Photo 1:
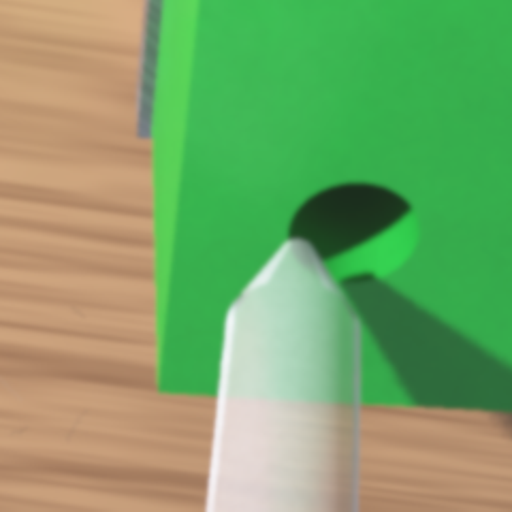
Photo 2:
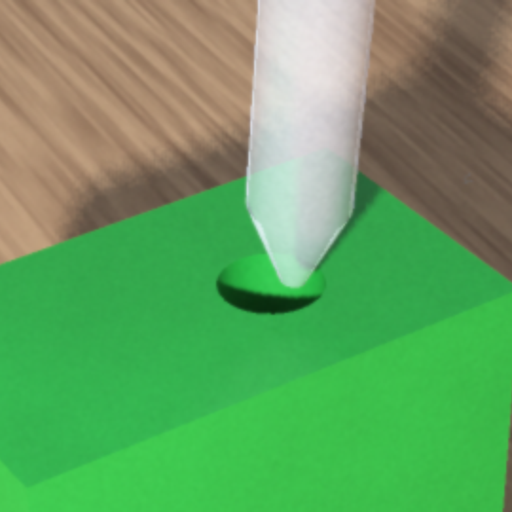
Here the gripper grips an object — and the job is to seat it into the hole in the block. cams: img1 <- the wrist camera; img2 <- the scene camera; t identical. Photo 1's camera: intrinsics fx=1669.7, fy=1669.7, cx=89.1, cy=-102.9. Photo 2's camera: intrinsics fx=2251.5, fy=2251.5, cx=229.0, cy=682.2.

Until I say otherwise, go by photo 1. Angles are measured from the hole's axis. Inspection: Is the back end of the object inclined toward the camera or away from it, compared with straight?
The back end is inclined 2° toward the camera.
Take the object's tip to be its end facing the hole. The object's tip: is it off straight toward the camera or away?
Away, by 2°.
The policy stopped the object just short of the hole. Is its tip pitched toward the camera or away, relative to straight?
Its tip is pitched away from the camera.
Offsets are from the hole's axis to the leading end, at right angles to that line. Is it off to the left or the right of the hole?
left
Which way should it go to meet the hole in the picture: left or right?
Right
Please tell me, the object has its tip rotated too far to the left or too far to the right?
Too far to the right.
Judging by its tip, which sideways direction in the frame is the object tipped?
Right
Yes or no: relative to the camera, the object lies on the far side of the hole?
No
